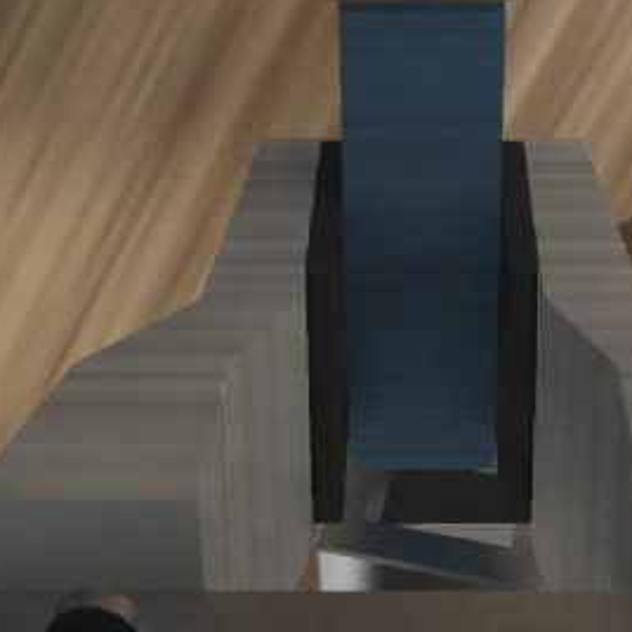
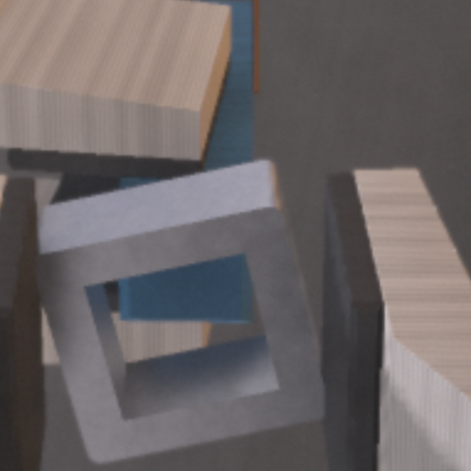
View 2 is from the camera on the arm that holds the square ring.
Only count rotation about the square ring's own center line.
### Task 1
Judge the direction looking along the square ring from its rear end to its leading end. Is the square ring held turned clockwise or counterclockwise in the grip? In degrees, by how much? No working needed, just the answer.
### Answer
Counterclockwise, 12.5°
